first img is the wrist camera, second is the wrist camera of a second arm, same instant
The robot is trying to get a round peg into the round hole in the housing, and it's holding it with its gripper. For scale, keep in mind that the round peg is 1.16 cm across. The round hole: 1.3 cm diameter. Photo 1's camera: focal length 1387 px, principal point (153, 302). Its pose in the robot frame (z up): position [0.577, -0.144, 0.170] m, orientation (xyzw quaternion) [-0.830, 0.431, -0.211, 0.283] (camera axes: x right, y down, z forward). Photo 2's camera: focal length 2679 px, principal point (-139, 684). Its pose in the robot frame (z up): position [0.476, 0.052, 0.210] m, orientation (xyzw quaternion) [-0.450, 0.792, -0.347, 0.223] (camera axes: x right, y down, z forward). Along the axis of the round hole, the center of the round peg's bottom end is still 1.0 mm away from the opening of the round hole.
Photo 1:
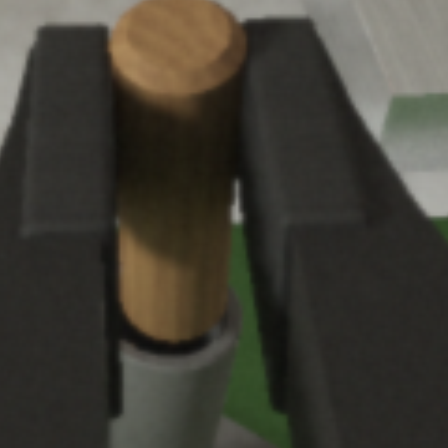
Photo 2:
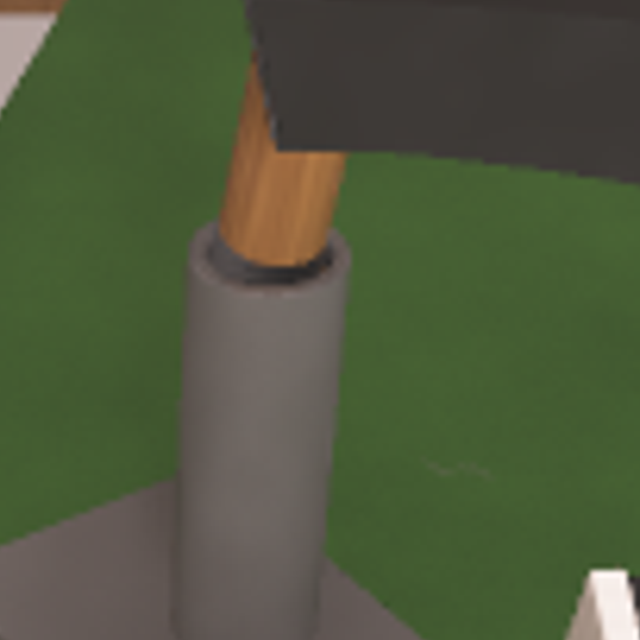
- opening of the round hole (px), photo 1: (167, 308)
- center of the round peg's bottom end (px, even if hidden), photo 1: (174, 302)
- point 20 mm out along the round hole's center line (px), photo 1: (189, 178)
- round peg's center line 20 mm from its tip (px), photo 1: (176, 194)
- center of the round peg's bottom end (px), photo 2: (271, 238)
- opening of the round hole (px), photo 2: (268, 250)
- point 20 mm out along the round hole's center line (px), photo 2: (280, 79)
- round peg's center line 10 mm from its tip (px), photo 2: (287, 164)
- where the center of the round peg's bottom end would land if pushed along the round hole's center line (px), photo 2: (270, 246)
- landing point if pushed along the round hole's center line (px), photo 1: (173, 308)
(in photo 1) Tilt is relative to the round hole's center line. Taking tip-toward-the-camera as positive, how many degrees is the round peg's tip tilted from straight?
-10 degrees
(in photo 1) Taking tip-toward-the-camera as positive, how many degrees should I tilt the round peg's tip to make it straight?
10 degrees
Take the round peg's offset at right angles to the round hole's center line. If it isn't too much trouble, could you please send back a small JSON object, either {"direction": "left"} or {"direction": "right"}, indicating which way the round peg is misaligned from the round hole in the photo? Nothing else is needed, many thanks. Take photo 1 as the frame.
{"direction": "right"}
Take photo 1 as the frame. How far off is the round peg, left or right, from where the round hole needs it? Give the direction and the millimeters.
0.7 mm right
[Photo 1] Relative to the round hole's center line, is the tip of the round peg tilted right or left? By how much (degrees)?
5° right
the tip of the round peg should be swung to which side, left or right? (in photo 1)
left
